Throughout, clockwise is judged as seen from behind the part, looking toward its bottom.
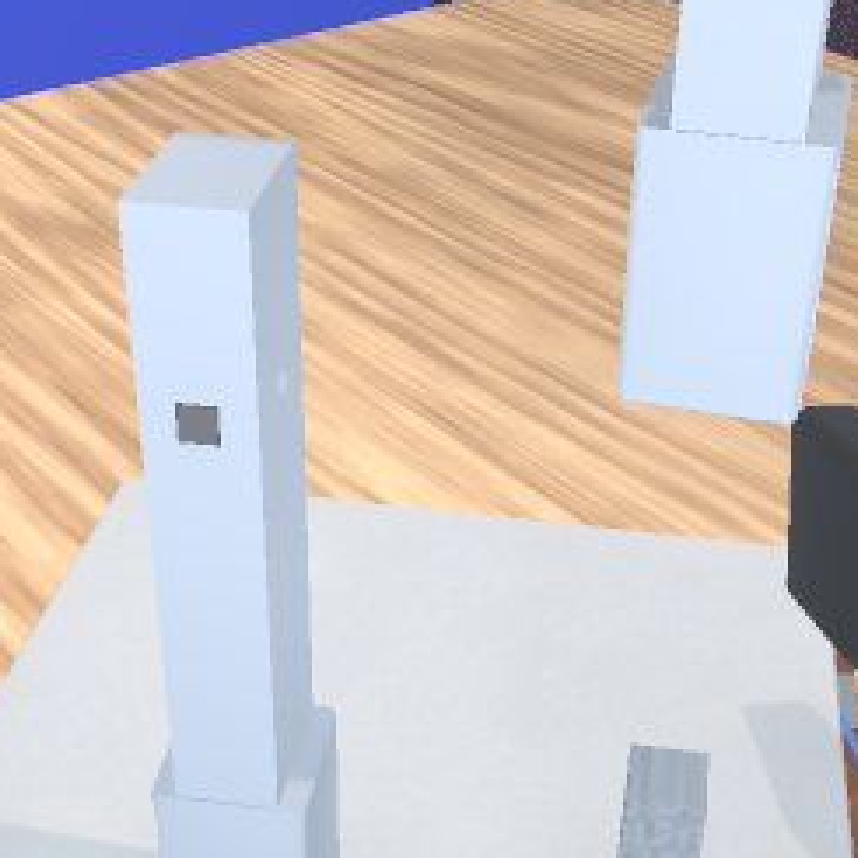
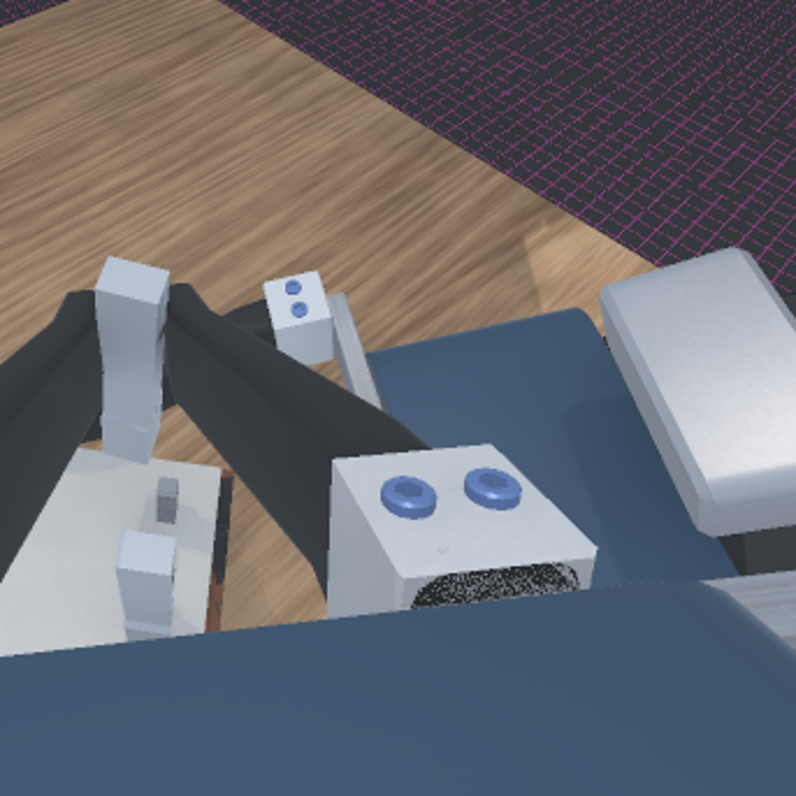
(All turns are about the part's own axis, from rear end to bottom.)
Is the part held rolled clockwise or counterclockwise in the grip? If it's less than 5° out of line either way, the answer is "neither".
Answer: Clockwise
